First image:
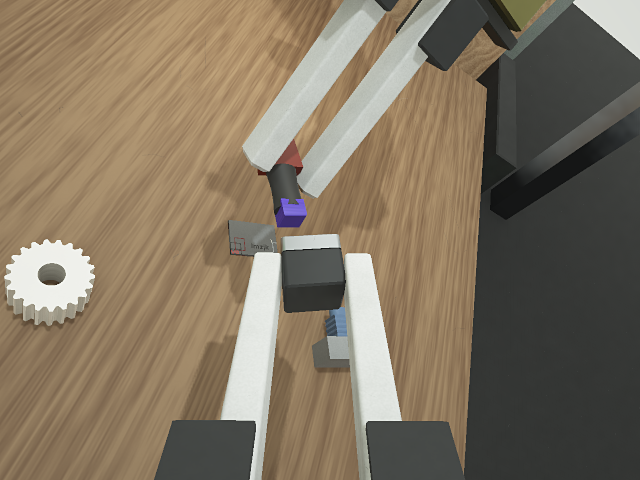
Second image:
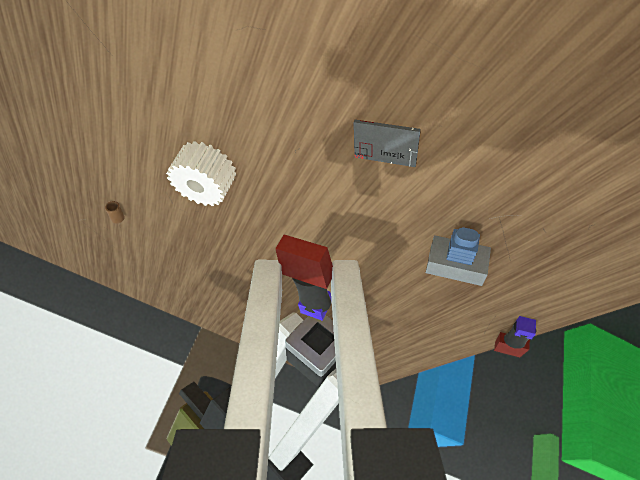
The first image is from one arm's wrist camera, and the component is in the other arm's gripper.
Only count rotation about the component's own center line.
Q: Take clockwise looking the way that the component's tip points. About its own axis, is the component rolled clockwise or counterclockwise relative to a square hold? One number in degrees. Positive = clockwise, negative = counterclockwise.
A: 25
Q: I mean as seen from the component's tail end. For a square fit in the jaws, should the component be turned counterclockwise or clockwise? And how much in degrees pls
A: 25° counterclockwise
